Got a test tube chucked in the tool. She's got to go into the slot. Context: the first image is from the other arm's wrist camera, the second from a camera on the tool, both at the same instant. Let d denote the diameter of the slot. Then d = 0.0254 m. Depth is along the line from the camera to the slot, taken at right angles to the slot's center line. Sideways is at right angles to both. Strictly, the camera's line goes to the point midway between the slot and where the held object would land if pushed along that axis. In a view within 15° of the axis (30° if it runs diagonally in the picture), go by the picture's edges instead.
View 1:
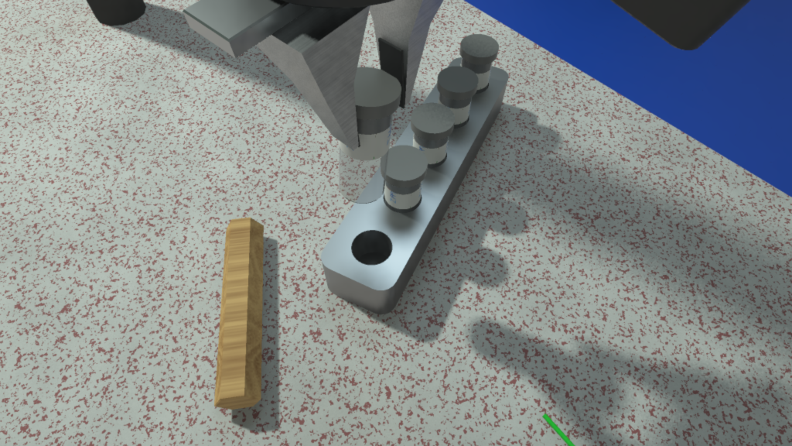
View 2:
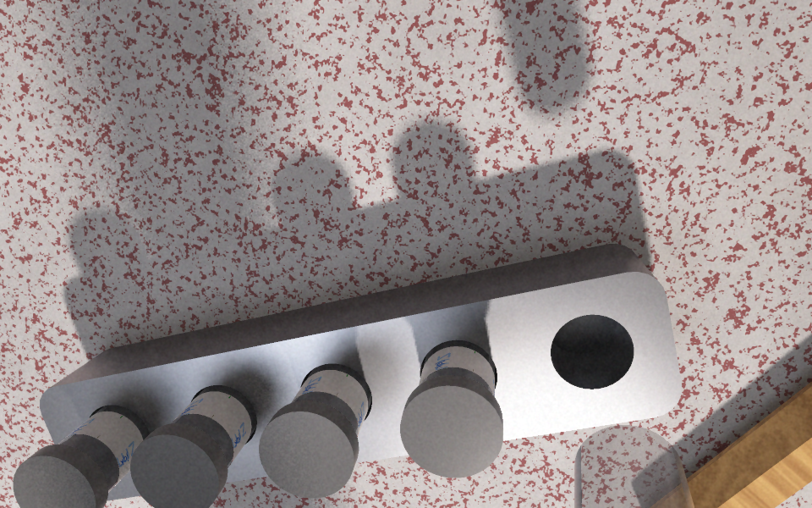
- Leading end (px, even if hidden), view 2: [627, 469]
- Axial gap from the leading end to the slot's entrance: 54 mm
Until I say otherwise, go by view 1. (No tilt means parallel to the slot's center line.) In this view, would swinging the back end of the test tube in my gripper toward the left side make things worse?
No
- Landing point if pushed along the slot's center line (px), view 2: [591, 366]
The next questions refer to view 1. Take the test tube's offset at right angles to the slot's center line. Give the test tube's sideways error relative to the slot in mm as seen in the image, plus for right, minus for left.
-3 mm
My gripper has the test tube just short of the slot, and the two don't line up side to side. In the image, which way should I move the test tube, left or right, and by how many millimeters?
Right, 3 mm
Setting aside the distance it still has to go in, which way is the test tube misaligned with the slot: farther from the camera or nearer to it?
Farther
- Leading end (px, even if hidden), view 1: [361, 188]
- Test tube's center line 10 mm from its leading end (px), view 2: [631, 495]
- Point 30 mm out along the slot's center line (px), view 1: [370, 219]
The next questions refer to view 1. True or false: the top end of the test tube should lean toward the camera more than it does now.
True
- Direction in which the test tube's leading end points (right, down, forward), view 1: [-0.10, 0.63, 0.77]
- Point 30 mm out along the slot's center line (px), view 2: [608, 399]
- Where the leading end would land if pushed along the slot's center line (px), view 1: [365, 243]
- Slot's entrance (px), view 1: [371, 247]
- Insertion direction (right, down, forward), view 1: [-0.01, 0.56, 0.82]
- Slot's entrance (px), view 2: [591, 352]
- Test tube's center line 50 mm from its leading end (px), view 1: [366, 108]
